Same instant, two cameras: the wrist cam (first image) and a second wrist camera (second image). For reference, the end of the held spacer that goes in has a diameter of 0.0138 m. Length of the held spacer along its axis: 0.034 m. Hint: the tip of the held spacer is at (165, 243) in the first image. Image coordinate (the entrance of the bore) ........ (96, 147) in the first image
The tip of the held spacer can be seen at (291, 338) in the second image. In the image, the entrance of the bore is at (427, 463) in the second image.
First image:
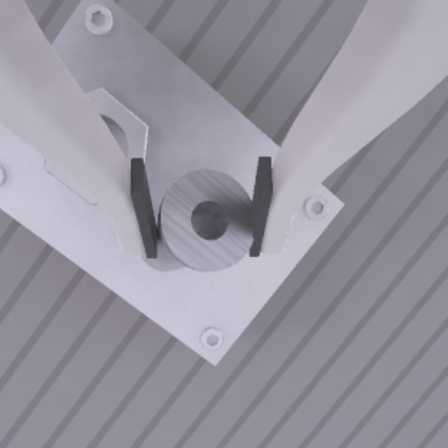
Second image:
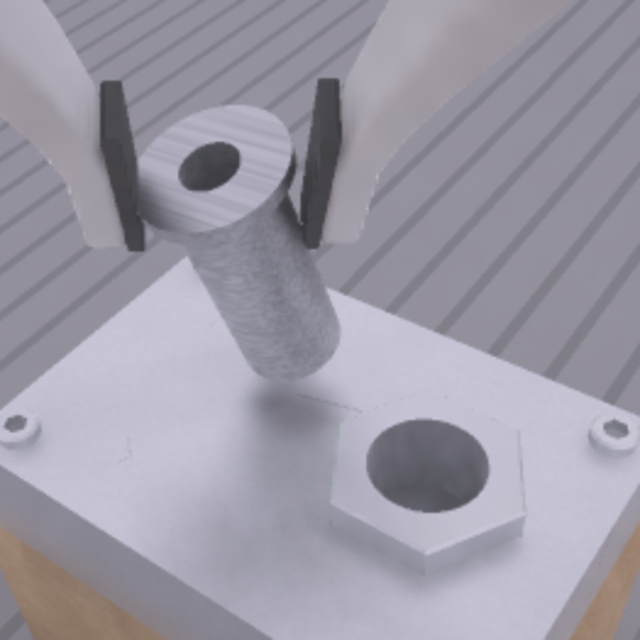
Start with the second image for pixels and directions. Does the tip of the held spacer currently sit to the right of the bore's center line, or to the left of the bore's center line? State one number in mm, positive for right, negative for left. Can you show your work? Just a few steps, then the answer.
Tip at (291, 338), bore at (427, 463)
Gap along the axis ≈ 2.2 mm
Pushed straight in, it lands at (292, 350)
Its miss has a component of 134.5 px left
Scale that way ≈ 7.69 px/mm
Offset = 134.5 / 7.69 = 17.5 mm
Answer: -17.5

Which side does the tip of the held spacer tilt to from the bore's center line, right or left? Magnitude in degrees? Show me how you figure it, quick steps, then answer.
Tip at (291, 338)
30 mm back along its center line: (220, 189)
If it were straight, that would be at (279, 147)
The difference has a component of 55.9 px left
At about 8.74 px/mm, that's 55.9 / 8.74 = 6.4 mm
Its back end leans asin(6.4 / 30) = 12° that way, so its tip points right
Answer: right, 12°

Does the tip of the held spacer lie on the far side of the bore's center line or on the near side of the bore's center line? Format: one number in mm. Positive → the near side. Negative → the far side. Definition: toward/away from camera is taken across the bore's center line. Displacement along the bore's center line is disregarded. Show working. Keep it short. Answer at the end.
Tip at (291, 338), bore at (427, 463)
Gap along the axis ≈ 2.2 mm
Pushed straight in, it lands at (292, 350)
Its miss has a component of 112.7 px to the far side
Scale that way ≈ 5.56 px/mm
Offset = 112.7 / 5.56 = 20.3 mm
Answer: -20.3

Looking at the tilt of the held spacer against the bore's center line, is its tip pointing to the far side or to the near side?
far side
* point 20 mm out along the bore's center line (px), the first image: (85, 138)
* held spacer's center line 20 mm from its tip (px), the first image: (188, 231)
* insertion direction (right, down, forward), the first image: [-0.10, -0.25, 0.96]
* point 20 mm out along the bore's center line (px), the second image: (437, 344)
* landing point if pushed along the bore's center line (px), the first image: (165, 242)

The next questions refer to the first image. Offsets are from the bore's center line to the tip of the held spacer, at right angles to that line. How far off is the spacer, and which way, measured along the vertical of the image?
21.8 mm toward the bottom

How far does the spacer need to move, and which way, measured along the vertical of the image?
21.8 mm toward the top

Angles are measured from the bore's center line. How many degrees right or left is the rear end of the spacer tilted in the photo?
13° right.
